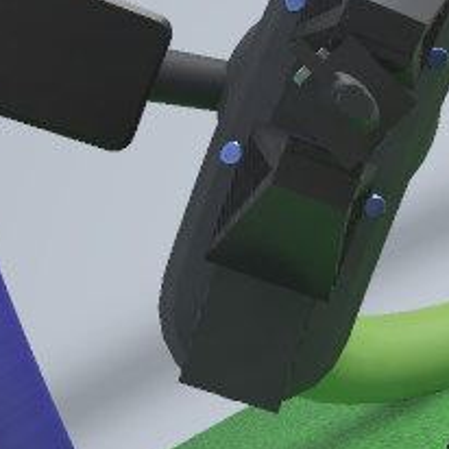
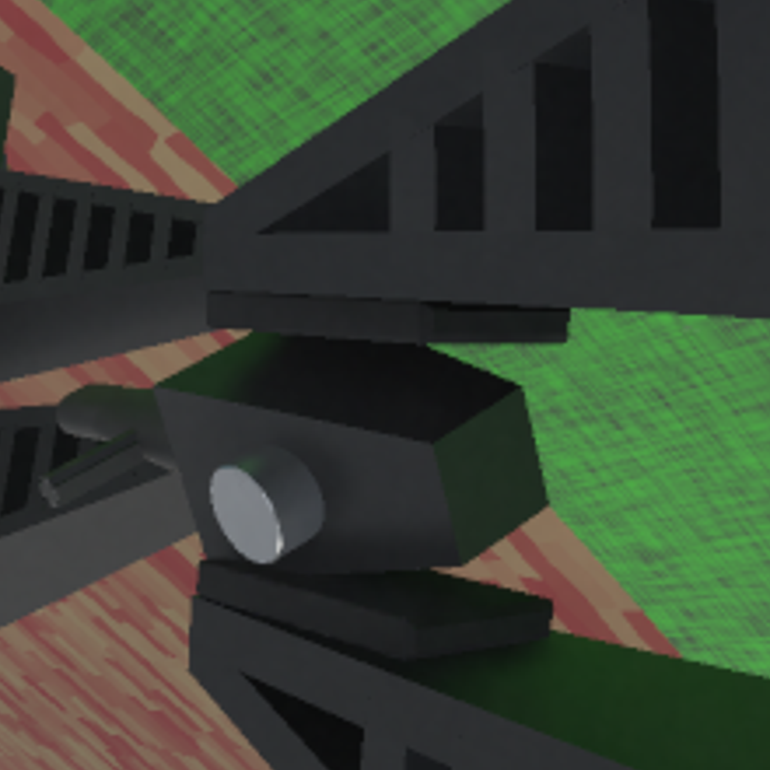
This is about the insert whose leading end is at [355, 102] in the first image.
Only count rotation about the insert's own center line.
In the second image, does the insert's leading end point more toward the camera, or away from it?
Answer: away
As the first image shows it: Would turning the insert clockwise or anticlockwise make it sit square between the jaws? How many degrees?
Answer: 23° anticlockwise
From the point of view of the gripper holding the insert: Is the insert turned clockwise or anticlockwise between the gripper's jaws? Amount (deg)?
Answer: 23° anticlockwise
